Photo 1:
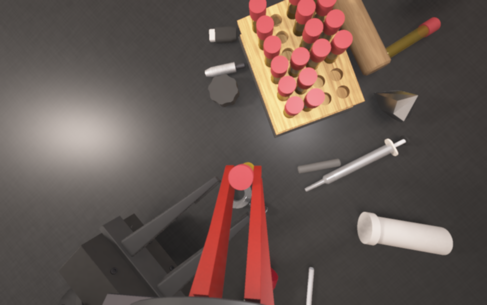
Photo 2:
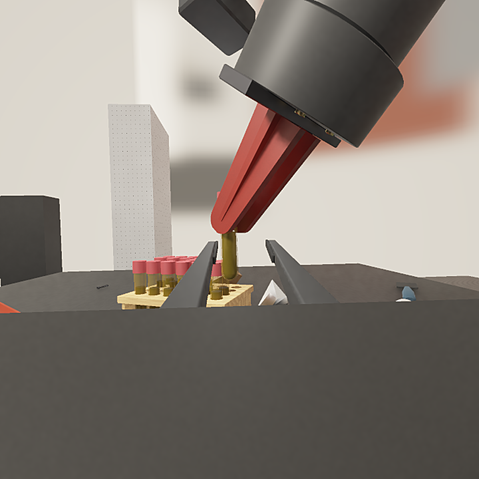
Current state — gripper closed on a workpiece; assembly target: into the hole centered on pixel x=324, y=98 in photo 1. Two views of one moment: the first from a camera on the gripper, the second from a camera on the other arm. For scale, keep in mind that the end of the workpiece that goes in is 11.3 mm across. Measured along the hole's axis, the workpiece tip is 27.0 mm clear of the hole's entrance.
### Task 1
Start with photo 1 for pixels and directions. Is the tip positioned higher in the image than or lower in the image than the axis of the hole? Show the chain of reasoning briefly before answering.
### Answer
Tip at (248, 168), hole at (324, 98)
Gap along the axis ≈ 27.0 mm
Pushed straight in, it lands at (250, 166)
Its miss has a component of 66.9 px down in the image
Scale that way ≈ 1.09 px/mm
Offset = 66.9 / 1.09 = 61.4 mm
Answer: Lower
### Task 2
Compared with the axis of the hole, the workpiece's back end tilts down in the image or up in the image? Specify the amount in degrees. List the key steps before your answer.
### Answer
Tip at (248, 168)
50 mm back along its center line: (242, 175)
If it were straight, that would be at (242, 176)
The difference has a component of 0.8 px up in the image
At about 1.71 px/mm, that's 0.8 / 1.71 = 0.5 mm
Its back end leans asin(0.5 / 50) = 1° that way, so its tip points down in the image
Answer: 1° up
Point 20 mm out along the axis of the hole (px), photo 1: (331, 93)
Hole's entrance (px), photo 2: (230, 290)
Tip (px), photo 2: (230, 280)
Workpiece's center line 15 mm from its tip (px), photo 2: (229, 257)
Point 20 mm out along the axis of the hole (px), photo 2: (230, 270)
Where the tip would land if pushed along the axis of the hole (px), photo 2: (231, 320)
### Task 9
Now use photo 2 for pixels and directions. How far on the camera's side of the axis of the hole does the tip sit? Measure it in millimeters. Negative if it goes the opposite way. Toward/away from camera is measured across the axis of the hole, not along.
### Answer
91.3
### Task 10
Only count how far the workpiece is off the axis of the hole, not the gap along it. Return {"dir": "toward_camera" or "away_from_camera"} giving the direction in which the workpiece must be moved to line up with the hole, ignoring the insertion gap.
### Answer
{"dir": "away_from_camera"}
